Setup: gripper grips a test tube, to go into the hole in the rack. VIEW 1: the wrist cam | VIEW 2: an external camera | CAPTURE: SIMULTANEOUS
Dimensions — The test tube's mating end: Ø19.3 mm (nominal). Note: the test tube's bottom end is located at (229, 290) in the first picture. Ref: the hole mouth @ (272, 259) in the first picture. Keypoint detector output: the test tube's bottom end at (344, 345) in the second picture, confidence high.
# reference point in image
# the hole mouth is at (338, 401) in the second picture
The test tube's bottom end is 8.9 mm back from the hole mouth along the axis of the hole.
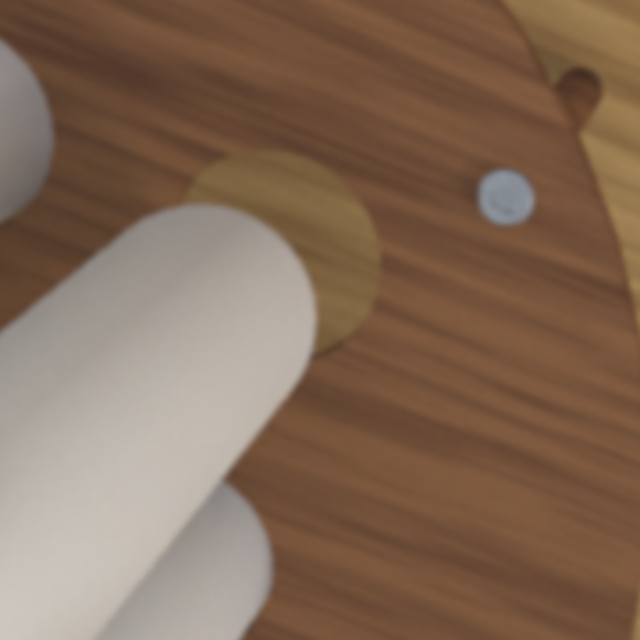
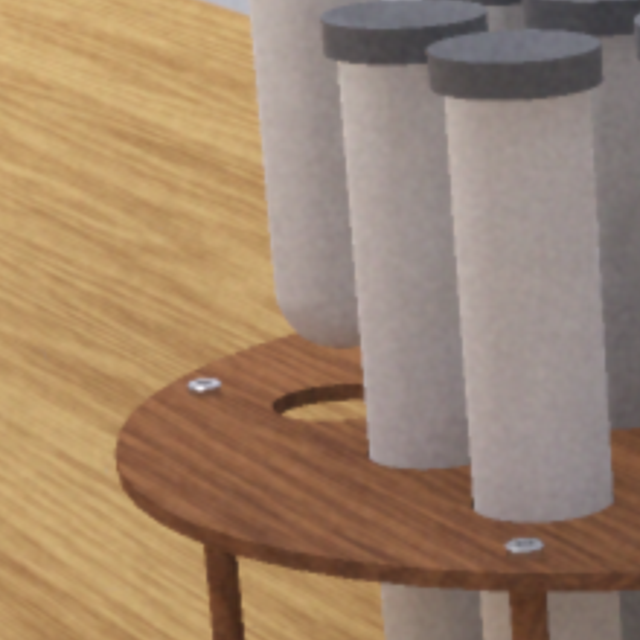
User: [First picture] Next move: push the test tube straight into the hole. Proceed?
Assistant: No. Shift the test tube 2 mm to the right and 1 mm toward the top of the picture. Then push it straight in.
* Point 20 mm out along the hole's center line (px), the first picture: (215, 316)
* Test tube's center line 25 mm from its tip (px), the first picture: (150, 370)
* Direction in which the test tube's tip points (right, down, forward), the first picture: [0.11, -0.33, 0.94]
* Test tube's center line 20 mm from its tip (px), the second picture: (334, 216)
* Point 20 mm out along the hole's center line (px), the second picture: (327, 274)
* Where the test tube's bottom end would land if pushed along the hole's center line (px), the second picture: (349, 402)
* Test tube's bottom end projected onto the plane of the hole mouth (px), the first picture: (254, 265)
